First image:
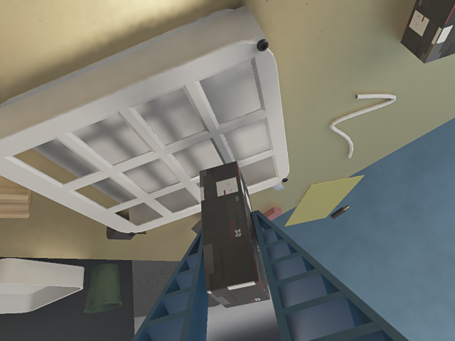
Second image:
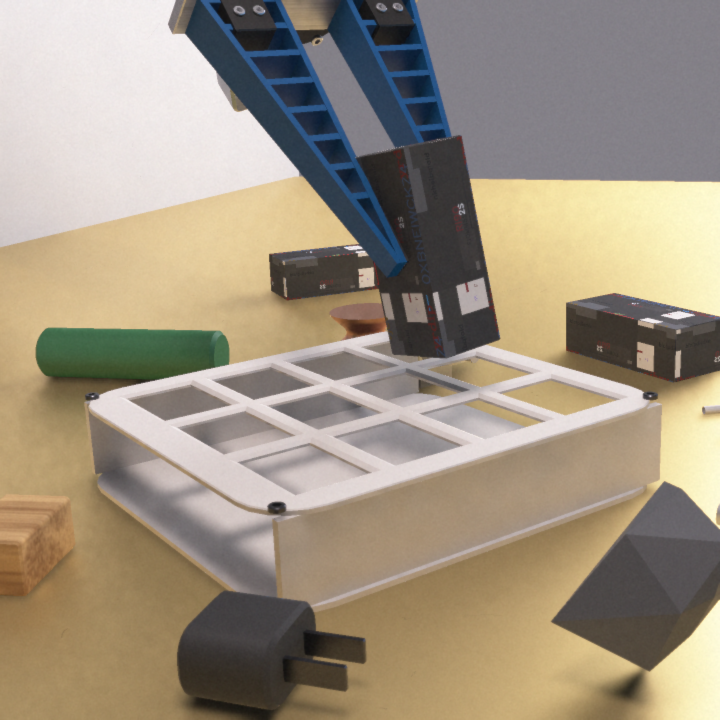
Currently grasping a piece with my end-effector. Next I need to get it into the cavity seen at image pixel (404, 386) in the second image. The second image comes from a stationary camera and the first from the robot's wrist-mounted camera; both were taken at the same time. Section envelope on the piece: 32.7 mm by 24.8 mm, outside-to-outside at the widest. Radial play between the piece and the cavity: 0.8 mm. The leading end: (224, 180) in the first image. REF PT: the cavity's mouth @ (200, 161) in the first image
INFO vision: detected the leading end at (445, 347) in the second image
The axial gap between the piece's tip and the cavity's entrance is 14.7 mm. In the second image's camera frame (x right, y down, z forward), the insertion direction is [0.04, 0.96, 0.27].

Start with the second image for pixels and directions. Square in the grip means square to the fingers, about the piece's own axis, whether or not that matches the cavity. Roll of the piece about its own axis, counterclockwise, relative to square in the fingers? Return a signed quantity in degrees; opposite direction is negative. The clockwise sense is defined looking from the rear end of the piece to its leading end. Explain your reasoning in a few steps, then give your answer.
Across its leading end, its midline runs from (418, 356) to (472, 338)
Square in the fingers, that would run from (418, 356) to (471, 338)
So it's rolled about 0°
Answer: 0
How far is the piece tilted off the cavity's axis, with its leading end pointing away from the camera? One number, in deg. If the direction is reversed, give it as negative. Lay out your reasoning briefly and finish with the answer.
If it were straight, the piece would be seen about 75° from end-on
It's seen about 79° from end-on
Its rear end leans 79 - 75 = 4° away from the camera, so its leading end points toward the camera
Answer: -4
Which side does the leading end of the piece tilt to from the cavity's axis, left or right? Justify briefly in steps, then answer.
Leading end at (445, 347)
50 mm back along its center line: (418, 210)
If it were straight, that would be at (442, 208)
The difference has a component of 24.2 px left
At about 2.87 px/mm, that's 24.2 / 2.87 = 8.4 mm
Its rear end leans asin(8.4 / 50) = 10° that way, so its leading end points right
Answer: right
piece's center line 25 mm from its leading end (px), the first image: (229, 212)
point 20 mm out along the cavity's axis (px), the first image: (205, 186)
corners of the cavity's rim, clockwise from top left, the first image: (171, 154), (210, 140), (225, 167), (191, 179)
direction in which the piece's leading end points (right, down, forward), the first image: [-0.11, -0.73, 0.67]
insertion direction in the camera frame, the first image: [-0.24, -0.80, 0.56]
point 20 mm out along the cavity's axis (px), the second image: (402, 333)
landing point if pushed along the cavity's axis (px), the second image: (446, 386)
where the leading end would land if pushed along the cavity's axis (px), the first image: (220, 163)
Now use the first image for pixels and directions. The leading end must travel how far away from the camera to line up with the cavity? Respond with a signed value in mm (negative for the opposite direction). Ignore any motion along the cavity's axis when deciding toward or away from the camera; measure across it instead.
-8.1
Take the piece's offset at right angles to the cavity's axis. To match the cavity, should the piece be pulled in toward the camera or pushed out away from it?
Pulled in
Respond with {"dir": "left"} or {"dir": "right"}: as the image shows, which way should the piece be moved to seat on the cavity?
{"dir": "left"}
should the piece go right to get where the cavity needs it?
no
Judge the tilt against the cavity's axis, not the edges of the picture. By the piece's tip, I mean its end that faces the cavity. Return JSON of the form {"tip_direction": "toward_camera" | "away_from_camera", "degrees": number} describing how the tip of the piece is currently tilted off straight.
{"tip_direction": "away_from_camera", "degrees": 8}
